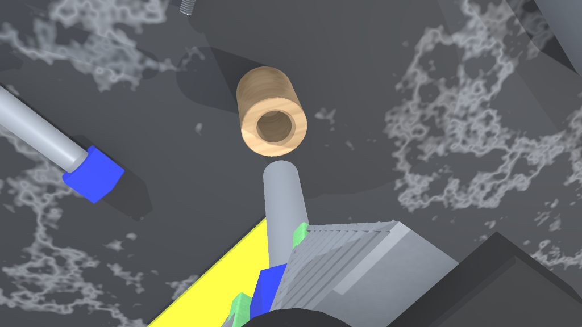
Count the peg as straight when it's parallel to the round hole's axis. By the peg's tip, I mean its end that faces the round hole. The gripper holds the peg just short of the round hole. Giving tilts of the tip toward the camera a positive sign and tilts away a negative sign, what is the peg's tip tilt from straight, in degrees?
-4°
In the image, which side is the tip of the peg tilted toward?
Right
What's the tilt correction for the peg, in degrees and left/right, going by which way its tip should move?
3° left
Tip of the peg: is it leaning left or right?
Right.
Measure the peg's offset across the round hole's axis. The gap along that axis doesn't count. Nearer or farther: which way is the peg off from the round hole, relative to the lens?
Farther
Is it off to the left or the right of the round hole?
left
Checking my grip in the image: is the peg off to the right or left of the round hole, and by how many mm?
Left, 2.8 mm
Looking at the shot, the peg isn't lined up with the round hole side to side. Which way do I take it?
Right
